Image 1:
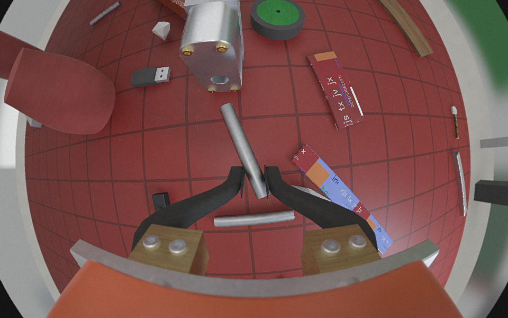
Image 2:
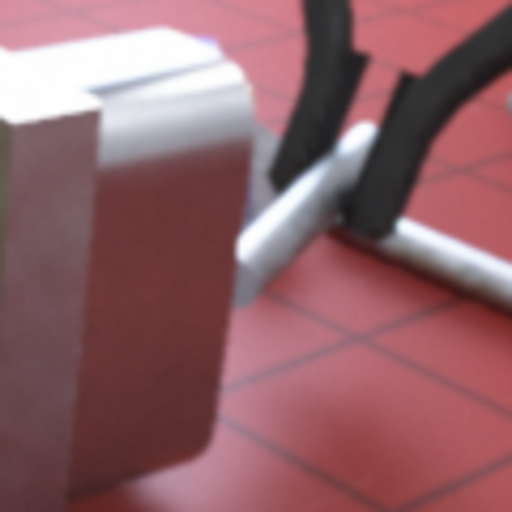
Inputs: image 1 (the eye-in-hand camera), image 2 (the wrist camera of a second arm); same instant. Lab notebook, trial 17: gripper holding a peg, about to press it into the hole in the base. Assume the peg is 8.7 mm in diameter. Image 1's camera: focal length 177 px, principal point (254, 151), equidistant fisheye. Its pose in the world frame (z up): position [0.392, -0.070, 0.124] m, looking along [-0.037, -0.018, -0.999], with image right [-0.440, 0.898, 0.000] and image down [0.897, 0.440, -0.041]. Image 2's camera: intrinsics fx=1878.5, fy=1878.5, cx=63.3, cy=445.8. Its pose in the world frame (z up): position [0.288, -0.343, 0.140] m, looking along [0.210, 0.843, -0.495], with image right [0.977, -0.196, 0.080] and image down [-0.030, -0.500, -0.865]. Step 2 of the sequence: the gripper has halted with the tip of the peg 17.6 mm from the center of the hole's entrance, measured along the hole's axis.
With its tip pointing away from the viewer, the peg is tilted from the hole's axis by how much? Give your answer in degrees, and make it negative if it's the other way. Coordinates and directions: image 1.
10
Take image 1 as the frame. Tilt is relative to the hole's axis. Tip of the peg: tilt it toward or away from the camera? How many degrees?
Toward, 10°
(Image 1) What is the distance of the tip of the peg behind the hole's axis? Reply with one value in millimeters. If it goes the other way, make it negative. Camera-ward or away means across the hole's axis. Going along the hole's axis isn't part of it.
0.1
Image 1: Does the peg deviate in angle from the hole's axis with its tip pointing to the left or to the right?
Left
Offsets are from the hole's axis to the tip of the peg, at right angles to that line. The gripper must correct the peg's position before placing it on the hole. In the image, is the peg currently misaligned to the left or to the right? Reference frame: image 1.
To the right
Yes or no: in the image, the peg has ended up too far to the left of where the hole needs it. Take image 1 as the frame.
No
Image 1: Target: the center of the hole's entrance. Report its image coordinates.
(219, 80)
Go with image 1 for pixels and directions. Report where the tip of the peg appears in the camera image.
(226, 107)
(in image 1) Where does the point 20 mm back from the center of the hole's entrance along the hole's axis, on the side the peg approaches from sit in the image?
(218, 110)
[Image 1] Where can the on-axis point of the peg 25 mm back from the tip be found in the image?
(242, 145)
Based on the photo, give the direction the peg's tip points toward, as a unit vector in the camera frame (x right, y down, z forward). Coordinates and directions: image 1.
[-0.40, -0.91, 0.13]
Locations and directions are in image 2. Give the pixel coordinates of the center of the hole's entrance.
(162, 313)
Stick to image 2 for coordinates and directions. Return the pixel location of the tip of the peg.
(232, 283)
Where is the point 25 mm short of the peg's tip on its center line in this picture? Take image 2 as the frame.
(298, 218)
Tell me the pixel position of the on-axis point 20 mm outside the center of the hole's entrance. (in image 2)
(264, 285)
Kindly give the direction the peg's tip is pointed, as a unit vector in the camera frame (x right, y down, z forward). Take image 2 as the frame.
[-0.49, 0.48, -0.73]
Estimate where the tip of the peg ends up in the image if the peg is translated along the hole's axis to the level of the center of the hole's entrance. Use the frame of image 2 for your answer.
(141, 307)
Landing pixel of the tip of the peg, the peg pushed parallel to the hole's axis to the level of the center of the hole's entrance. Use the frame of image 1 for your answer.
(227, 80)
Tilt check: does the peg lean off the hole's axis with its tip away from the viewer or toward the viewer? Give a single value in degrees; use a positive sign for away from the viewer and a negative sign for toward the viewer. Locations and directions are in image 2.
-17
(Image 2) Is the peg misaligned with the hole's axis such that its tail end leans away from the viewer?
Yes
